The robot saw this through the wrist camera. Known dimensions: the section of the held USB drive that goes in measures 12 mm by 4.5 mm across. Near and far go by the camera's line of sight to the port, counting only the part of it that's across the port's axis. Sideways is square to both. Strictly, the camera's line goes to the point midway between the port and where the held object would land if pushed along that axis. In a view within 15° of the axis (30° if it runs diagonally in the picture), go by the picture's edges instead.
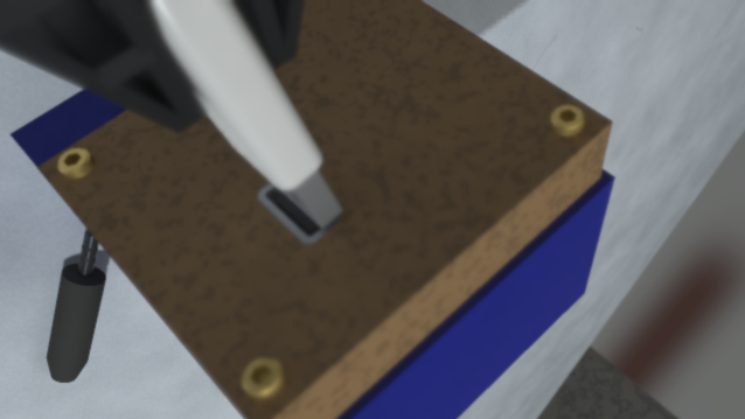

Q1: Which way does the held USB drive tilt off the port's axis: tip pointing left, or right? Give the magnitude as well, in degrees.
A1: Right, 5 degrees
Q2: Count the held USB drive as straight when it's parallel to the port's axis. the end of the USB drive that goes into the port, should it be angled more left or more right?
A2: left
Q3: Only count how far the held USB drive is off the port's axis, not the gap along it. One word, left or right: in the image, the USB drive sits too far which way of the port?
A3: right
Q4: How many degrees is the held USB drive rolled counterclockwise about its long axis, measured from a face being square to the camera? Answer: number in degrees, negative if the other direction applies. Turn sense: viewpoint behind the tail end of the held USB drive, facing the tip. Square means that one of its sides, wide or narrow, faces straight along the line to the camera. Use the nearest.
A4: 10
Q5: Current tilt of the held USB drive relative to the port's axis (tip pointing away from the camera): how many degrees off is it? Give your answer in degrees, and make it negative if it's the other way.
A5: 1
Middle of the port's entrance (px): (298, 206)
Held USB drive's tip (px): (310, 199)
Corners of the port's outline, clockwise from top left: (263, 194), (287, 176), (334, 219), (309, 238)
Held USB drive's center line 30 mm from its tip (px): (205, 48)
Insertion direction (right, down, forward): [0.06, 0.43, 0.90]
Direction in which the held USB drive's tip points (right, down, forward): [0.13, 0.37, 0.92]
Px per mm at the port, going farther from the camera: 4.8
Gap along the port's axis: 1.2 mm
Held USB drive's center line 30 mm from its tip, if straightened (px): (226, 34)
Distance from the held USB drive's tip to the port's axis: 2.4 mm
